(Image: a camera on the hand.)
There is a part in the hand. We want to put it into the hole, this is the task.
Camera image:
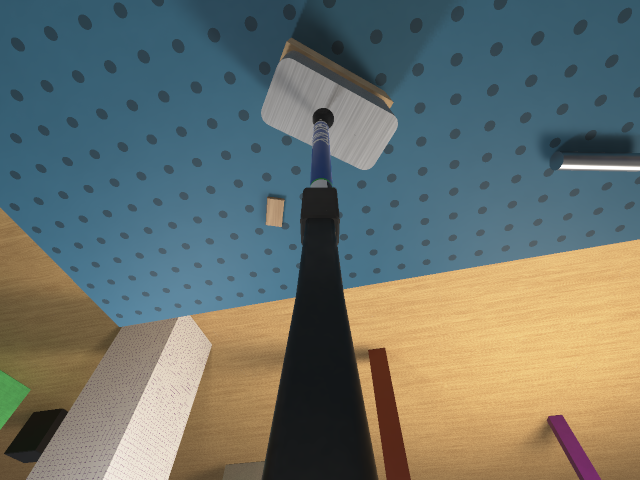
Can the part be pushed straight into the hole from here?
Yes. It's lined up and straight, so slide it straight in.

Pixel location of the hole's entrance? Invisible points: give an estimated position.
(323, 119)

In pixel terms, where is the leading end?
(320, 119)

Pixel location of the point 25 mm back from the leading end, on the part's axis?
(320, 133)

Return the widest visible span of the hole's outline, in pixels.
23

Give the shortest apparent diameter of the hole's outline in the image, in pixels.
22

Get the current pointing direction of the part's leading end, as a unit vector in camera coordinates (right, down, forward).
[0.00, -0.60, 0.80]

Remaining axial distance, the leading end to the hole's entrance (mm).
1.4 mm

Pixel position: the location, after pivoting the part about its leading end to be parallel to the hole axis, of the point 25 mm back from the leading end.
(320, 132)

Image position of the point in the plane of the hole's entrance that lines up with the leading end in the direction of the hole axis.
(320, 118)

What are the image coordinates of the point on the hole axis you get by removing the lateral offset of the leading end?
(323, 120)
